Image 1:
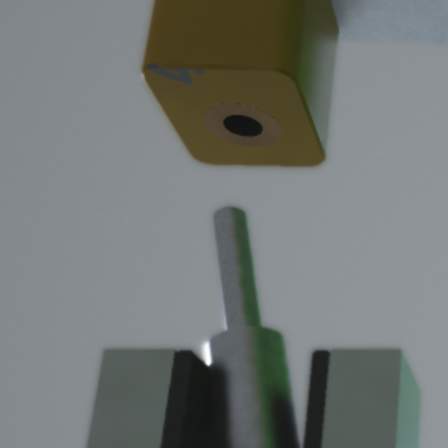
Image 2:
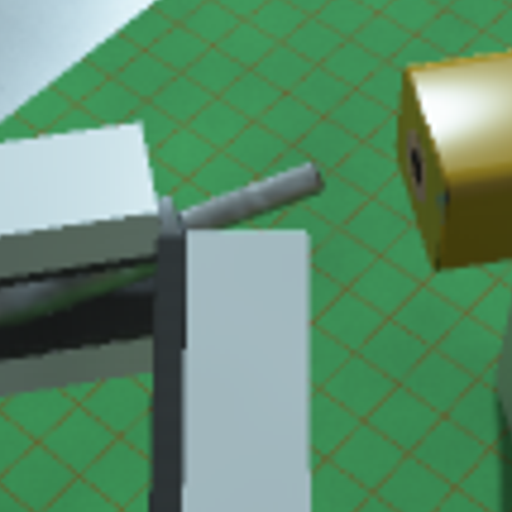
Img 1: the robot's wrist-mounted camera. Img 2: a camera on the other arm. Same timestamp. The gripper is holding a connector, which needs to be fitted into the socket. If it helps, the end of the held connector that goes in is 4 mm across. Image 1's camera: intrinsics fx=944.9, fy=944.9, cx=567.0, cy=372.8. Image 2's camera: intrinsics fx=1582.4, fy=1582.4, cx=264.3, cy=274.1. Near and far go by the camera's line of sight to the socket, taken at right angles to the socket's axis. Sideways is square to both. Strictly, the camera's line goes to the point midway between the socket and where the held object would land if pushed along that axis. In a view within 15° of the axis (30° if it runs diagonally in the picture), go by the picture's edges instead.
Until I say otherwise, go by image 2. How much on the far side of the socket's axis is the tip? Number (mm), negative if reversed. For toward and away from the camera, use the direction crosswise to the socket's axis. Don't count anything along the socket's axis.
-0.1

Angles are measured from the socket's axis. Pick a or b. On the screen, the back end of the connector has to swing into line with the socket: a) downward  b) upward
b

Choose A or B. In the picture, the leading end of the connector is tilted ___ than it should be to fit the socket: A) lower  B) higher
B

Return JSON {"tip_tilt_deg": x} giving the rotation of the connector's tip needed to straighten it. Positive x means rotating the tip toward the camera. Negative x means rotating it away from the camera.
{"tip_tilt_deg": -8}

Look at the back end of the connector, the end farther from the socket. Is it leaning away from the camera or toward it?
Away
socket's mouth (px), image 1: (243, 125)
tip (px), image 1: (229, 212)
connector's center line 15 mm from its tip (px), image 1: (243, 321)
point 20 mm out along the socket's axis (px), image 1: (223, 272)
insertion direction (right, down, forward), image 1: [0.00, -0.94, 0.34]
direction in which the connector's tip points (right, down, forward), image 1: [-0.24, -0.89, 0.39]
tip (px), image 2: (320, 176)
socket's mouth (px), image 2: (417, 165)
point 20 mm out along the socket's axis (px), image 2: (255, 190)
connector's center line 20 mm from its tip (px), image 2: (166, 233)
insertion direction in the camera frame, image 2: [0.98, -0.16, 0.11]
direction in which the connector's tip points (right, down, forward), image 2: [0.94, -0.35, -0.05]
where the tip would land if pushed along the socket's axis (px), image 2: (416, 161)
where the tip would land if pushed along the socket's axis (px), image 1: (240, 127)

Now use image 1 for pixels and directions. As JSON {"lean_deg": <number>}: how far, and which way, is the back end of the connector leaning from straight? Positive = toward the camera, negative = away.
{"lean_deg": 9}
